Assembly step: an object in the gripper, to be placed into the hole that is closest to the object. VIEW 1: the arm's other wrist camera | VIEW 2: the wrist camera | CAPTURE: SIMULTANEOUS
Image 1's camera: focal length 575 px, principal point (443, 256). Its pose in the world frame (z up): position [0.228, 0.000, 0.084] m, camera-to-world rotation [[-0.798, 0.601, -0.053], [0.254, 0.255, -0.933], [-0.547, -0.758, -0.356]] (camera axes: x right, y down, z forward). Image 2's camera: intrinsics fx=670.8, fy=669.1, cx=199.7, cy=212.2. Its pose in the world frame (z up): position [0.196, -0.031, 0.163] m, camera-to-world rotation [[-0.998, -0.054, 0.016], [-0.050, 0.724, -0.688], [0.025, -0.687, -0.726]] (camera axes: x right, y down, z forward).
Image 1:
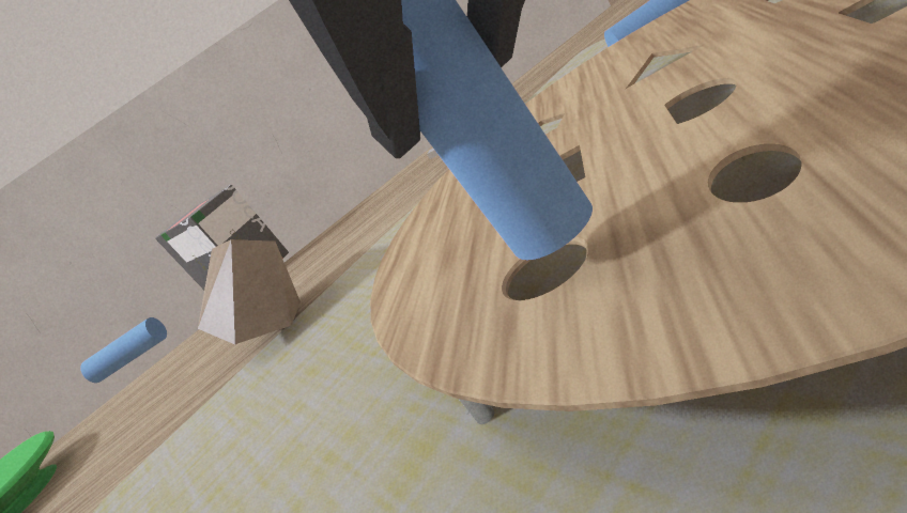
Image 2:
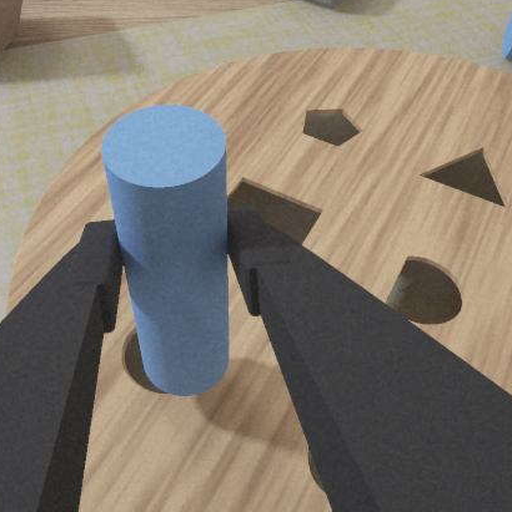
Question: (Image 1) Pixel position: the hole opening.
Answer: (543, 267)

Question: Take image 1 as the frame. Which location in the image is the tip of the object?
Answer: (551, 228)

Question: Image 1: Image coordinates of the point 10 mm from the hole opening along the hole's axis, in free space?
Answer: (521, 233)

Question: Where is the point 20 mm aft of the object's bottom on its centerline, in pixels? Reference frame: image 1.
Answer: (499, 155)

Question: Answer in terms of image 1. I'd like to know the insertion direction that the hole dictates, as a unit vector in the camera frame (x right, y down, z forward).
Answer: [0.55, 0.76, 0.36]

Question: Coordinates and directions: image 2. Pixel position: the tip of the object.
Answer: (186, 356)

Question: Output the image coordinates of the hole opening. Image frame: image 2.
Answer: (167, 353)

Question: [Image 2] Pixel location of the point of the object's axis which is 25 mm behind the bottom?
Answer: (179, 290)

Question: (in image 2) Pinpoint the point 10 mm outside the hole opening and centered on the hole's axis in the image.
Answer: (167, 329)

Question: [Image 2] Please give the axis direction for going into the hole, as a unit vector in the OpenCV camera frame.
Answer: [-0.03, 0.69, 0.73]

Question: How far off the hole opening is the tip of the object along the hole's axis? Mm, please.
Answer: 9.7 mm

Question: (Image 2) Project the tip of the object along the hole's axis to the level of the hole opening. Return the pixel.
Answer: (185, 378)

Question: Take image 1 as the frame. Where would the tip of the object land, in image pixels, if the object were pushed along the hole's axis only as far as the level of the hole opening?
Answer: (573, 262)

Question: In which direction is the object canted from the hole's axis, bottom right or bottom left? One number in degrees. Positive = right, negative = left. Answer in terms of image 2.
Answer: +4

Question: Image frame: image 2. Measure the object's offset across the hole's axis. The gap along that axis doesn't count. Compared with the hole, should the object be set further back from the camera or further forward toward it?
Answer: Further back

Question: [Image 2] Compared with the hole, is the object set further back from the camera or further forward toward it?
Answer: Further forward

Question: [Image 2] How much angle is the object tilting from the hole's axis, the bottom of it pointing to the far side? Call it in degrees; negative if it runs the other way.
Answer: 0

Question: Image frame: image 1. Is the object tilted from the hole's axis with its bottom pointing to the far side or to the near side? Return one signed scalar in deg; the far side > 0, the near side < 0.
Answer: +2

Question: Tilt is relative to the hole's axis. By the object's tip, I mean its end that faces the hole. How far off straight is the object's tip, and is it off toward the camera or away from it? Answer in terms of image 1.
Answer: 2°, away from the camera

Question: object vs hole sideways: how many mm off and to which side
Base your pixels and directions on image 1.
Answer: 6.1 mm, right

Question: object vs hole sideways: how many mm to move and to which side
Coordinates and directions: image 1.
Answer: 6.1 mm, left
